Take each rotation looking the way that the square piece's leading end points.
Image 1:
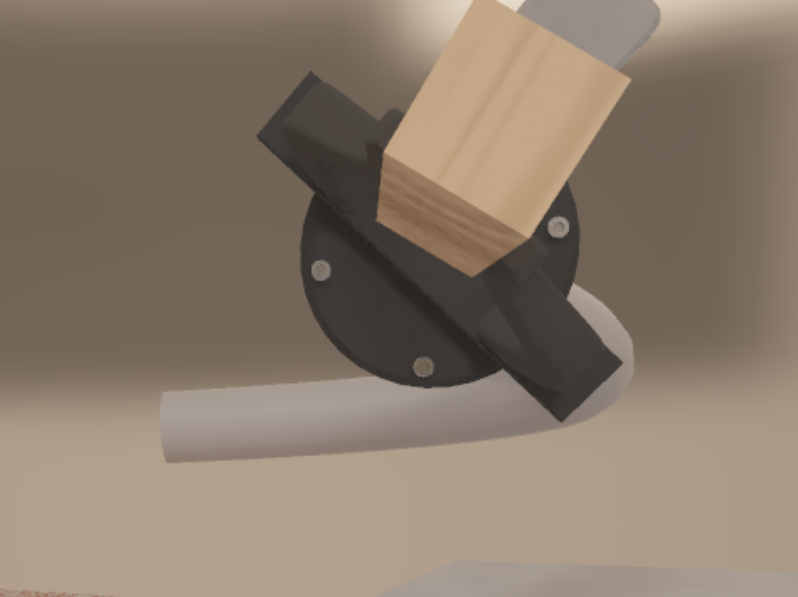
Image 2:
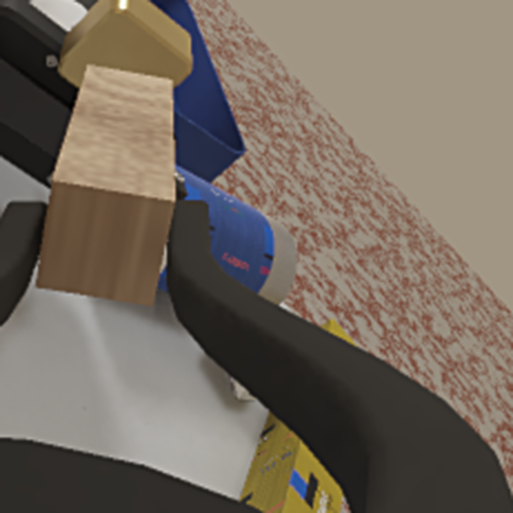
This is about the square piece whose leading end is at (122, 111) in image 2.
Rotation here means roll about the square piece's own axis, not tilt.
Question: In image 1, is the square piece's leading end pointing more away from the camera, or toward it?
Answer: Toward
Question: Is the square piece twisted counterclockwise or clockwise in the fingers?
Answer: Clockwise
